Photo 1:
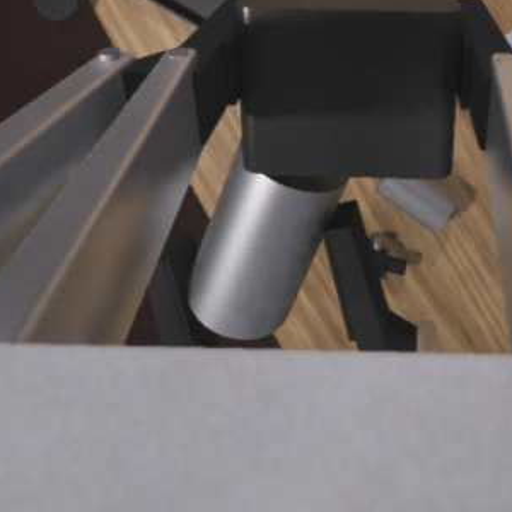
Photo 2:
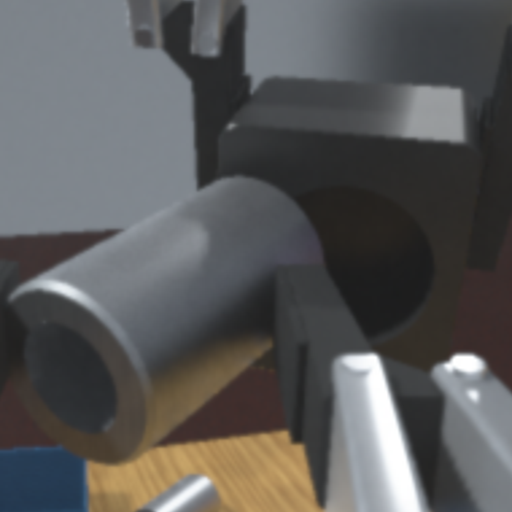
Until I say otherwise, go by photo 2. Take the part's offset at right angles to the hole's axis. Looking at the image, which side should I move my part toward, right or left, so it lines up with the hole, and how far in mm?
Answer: Right, 20 mm

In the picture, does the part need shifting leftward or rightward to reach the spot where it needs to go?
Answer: It needs shifting rightward.

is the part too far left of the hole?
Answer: yes

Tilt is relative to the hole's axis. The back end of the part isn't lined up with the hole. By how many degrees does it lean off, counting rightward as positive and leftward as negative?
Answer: -20°

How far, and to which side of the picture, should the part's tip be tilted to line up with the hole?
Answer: 20° to the left

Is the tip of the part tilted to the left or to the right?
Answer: The tip is tilted to the right.

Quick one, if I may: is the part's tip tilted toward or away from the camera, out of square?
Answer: Toward
